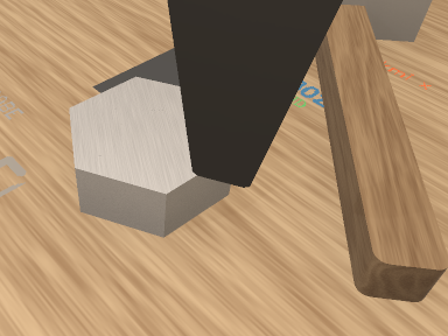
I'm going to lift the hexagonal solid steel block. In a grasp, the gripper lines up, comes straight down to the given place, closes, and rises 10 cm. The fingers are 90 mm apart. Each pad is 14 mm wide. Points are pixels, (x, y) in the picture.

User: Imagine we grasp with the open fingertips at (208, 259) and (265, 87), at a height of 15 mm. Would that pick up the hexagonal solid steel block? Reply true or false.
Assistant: false
